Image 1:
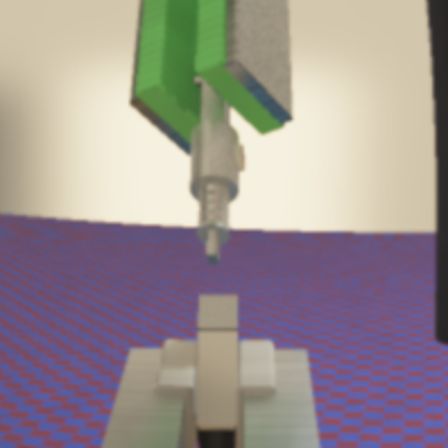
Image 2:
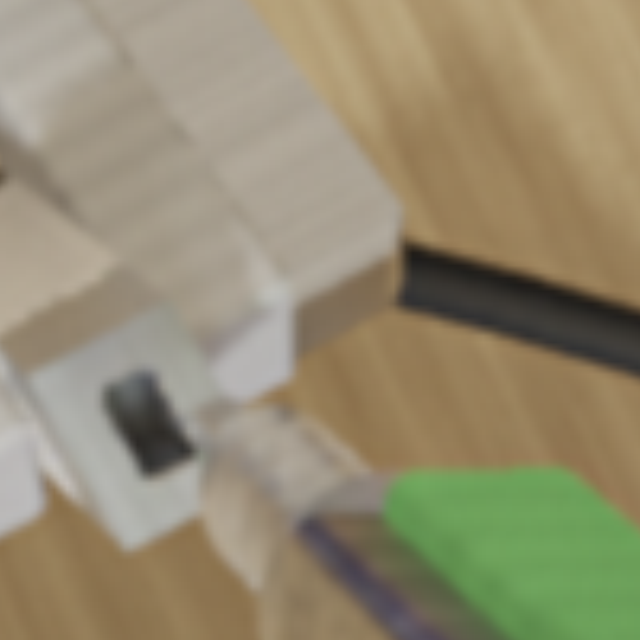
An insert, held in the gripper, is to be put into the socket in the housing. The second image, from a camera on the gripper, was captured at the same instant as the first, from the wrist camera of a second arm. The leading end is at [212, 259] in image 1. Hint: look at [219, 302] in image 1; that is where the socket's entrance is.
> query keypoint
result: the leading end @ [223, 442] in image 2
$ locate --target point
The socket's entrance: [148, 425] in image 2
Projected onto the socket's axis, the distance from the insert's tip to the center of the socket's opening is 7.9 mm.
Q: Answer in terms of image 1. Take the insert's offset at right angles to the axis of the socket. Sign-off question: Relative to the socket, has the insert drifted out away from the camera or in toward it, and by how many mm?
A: In toward the camera, 1 mm
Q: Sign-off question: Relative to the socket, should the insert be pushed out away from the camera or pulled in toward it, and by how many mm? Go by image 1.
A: Out away from the camera, 1 mm
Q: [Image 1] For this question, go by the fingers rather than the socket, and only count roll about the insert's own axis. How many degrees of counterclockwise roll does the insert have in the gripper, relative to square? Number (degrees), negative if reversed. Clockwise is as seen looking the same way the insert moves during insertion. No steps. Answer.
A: 24
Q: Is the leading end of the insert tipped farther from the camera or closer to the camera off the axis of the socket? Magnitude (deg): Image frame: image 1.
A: 9° closer
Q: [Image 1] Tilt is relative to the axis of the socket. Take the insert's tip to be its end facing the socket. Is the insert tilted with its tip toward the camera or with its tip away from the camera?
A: It's tilted 9° with its tip toward the camera.
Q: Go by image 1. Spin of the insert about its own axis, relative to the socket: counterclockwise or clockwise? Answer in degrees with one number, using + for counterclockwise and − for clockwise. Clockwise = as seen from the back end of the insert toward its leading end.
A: -7
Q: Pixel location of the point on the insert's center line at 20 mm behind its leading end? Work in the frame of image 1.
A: [214, 168]
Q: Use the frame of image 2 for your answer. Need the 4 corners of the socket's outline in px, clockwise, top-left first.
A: [96, 394], [149, 366], [200, 457], [148, 485]
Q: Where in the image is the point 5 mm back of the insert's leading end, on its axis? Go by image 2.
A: [275, 494]
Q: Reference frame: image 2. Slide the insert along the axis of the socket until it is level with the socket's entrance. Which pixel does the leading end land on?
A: [160, 388]
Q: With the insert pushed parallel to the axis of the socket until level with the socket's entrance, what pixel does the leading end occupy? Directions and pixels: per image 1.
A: [212, 300]
